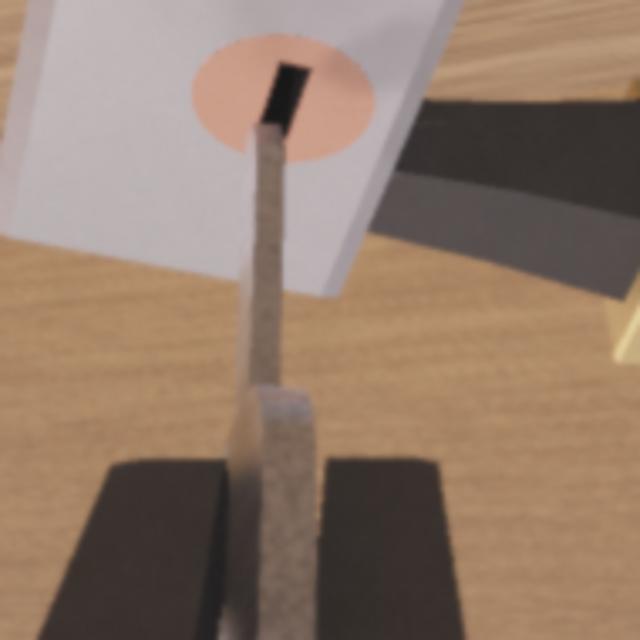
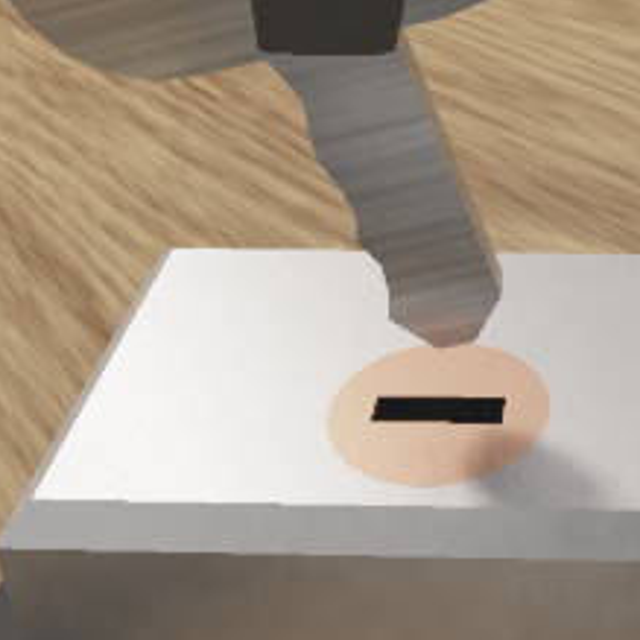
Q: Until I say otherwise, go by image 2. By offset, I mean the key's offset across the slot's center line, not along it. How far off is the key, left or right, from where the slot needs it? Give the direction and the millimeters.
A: 1.6 mm right
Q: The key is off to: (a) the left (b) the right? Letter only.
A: b
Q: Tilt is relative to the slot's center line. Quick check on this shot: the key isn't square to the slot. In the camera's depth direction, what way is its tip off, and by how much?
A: Away from the camera, 3°
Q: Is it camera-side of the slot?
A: No.
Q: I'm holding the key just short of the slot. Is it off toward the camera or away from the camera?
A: It's off away from the camera.
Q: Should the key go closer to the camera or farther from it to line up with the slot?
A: Closer
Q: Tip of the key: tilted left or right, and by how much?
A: Right by 15°
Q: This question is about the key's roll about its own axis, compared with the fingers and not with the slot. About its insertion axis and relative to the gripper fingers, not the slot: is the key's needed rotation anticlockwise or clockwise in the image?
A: anticlockwise
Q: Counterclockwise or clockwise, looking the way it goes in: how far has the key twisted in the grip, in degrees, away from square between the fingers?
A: clockwise, 16 degrees
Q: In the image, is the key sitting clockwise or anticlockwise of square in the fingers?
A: clockwise
